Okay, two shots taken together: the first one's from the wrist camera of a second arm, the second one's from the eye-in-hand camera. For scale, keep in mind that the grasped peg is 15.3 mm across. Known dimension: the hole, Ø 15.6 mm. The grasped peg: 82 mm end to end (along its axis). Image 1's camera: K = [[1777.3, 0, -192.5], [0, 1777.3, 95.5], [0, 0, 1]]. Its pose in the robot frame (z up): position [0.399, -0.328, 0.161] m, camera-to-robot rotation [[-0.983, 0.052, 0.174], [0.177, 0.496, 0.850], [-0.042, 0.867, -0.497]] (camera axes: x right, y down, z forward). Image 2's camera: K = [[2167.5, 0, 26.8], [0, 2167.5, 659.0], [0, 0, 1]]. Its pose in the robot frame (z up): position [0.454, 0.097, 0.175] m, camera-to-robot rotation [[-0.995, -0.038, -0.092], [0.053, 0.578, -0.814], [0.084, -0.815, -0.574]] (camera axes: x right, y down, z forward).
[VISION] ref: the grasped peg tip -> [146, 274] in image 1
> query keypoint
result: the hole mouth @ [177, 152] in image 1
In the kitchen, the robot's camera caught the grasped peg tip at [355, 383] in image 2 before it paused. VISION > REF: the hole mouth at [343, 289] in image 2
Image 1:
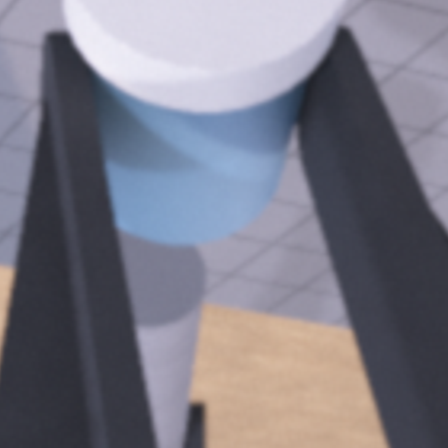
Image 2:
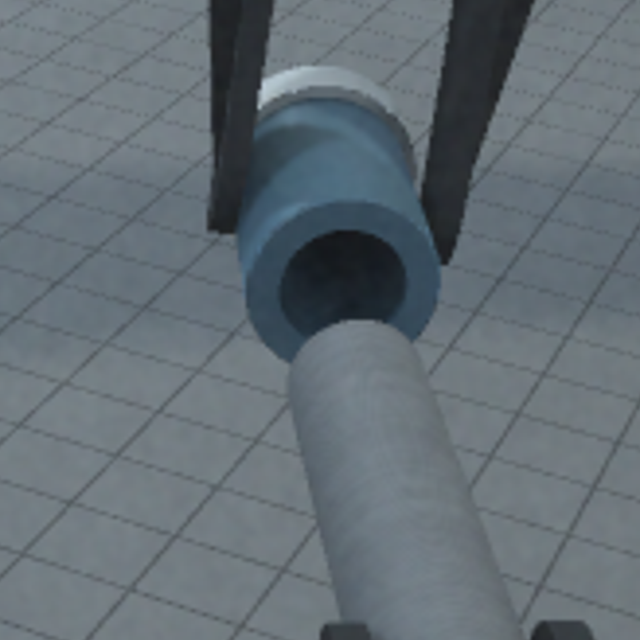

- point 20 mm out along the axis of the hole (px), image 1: [166, 228]
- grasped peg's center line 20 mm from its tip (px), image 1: [140, 339]
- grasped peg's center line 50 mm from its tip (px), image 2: [427, 620]
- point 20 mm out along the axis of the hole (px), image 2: [361, 364]
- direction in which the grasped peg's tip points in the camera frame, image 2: [0.00, -0.54, 0.84]
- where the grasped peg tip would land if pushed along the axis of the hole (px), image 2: [328, 271]
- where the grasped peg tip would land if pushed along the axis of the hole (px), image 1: [159, 169]
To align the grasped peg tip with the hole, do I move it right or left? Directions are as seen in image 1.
right
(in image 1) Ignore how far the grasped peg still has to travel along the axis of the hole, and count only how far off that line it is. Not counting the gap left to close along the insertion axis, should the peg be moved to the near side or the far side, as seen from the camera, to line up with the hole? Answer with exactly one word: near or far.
far
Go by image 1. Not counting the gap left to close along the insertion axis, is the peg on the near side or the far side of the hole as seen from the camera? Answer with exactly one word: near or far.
near
